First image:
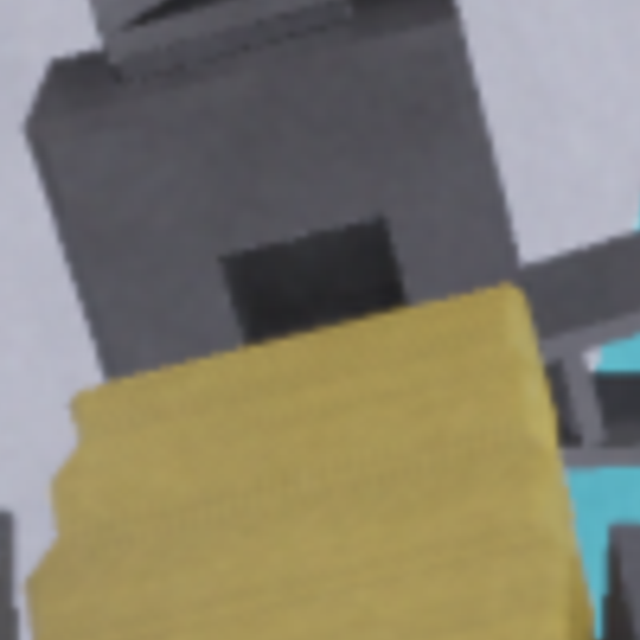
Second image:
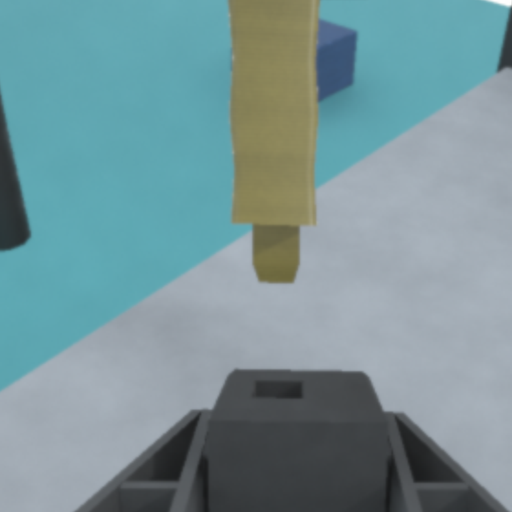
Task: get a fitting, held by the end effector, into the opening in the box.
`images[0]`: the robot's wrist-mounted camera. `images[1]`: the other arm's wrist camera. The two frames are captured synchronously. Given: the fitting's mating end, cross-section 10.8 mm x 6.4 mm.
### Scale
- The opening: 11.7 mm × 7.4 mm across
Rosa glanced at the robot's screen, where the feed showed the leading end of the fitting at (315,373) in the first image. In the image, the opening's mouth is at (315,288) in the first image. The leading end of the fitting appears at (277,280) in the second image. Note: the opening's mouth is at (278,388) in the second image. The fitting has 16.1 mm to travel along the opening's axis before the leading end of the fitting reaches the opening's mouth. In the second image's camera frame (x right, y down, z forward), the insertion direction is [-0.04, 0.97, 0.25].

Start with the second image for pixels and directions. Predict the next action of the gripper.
It's lined up and straight, so guide it straight in.

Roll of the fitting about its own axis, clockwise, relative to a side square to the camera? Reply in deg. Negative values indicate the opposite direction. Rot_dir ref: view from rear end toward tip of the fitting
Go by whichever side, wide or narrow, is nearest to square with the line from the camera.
+2
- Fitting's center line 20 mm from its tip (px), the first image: (313,497)
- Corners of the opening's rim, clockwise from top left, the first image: (217,258), (384,217), (411,317), (247,358)
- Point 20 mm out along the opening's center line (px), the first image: (312,391)
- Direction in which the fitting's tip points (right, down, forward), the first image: [-0.07, -0.43, 0.90]
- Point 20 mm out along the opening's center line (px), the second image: (279,253)
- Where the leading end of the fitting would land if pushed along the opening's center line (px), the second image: (276,388)
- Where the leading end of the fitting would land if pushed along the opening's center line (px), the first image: (317,292)

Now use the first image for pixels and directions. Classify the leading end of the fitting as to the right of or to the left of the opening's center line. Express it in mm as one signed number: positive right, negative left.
0

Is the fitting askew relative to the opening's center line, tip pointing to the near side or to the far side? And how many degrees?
0 deg
